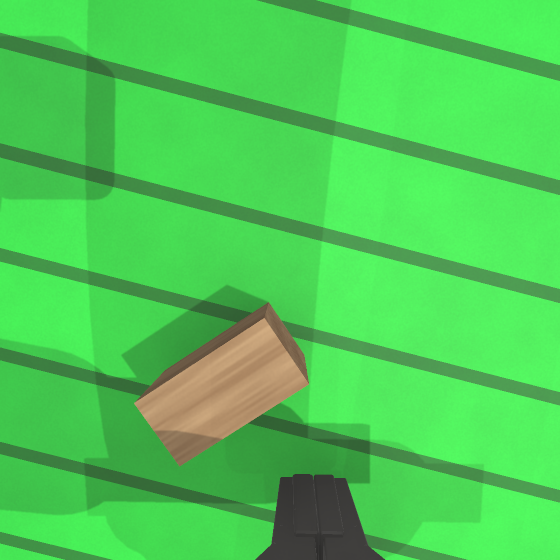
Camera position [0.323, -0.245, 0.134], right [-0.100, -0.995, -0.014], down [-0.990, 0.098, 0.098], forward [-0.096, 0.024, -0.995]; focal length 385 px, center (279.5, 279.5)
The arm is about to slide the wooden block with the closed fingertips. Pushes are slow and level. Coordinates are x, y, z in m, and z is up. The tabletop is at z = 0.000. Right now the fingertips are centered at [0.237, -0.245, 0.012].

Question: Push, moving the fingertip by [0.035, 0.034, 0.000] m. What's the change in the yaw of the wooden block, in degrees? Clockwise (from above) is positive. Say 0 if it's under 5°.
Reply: 37

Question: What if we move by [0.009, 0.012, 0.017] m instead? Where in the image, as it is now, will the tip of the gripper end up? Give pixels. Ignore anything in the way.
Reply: [271, 506]

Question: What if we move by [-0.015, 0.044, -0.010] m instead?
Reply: [195, 526]
